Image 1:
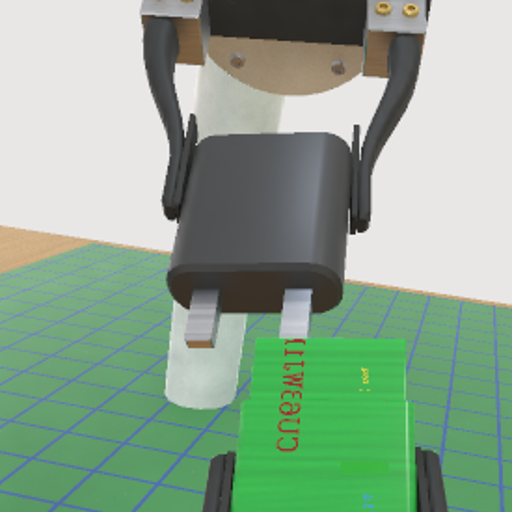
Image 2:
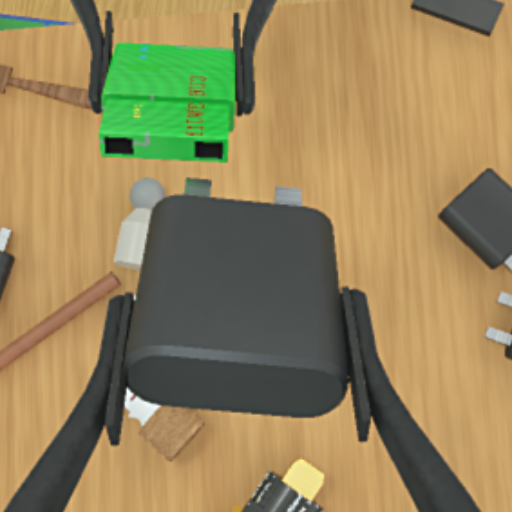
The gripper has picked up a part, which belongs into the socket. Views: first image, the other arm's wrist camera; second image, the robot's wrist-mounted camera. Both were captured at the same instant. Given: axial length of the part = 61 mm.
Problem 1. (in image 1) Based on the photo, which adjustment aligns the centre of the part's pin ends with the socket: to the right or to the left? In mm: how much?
Right, 19 mm
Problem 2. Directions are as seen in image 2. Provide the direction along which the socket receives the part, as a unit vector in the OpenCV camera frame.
[0.01, -0.70, 0.71]
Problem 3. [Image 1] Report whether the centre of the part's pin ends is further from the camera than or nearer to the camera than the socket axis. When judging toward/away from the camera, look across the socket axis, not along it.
Further
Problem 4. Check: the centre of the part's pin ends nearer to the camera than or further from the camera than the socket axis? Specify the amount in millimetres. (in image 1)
Further, 10 mm
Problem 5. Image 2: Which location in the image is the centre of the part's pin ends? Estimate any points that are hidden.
(242, 188)
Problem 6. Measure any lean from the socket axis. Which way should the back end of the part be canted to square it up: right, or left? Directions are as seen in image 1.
It should be canted left.
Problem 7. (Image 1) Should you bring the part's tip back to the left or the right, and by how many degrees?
The right, 2°
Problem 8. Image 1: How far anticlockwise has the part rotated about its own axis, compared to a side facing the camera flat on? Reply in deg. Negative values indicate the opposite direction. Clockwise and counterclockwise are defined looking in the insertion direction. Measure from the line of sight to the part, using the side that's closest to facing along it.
-15
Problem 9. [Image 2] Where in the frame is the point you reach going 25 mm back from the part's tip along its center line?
(240, 256)
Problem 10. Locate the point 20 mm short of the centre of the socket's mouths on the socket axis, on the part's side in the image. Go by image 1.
(333, 274)
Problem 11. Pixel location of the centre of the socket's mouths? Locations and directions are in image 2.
(164, 148)
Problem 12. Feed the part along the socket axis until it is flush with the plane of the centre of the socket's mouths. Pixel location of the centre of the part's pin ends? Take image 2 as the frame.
(242, 175)
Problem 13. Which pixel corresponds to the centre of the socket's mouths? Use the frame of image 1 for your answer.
(330, 347)
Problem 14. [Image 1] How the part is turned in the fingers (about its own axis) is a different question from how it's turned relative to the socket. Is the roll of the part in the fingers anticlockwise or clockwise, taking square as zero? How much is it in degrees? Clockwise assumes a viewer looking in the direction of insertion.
Clockwise, 8°
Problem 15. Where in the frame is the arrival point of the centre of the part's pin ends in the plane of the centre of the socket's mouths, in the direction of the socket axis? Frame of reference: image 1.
(243, 364)
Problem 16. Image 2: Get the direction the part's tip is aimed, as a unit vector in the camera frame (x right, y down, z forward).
[0.05, -0.72, 0.70]
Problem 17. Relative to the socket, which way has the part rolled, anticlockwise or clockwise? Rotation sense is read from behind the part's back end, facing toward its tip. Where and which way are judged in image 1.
Clockwise
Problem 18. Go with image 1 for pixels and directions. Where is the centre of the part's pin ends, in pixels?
(246, 344)
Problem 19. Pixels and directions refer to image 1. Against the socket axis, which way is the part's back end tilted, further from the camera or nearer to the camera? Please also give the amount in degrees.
Further, 1°
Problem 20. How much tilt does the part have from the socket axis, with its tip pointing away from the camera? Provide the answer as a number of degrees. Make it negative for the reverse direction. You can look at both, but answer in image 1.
-1
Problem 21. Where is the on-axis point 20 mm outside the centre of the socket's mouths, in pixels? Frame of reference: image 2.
(157, 197)
